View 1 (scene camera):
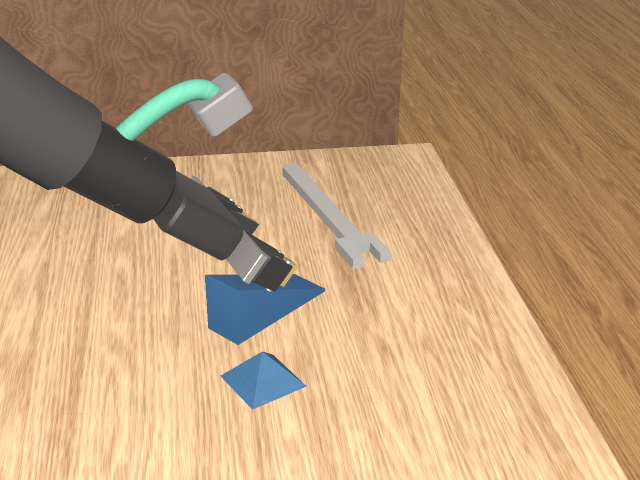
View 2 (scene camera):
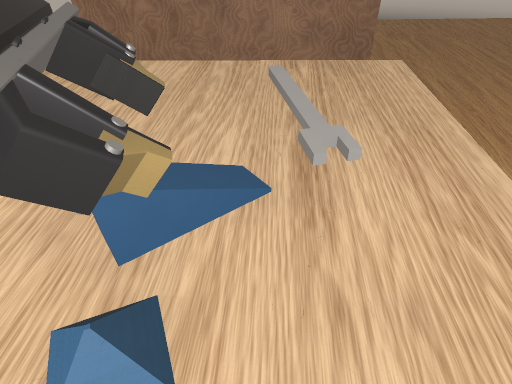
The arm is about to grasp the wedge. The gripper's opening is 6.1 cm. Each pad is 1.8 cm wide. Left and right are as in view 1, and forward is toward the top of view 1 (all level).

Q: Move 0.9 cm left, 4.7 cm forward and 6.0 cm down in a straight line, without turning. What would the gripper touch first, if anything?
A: The wedge
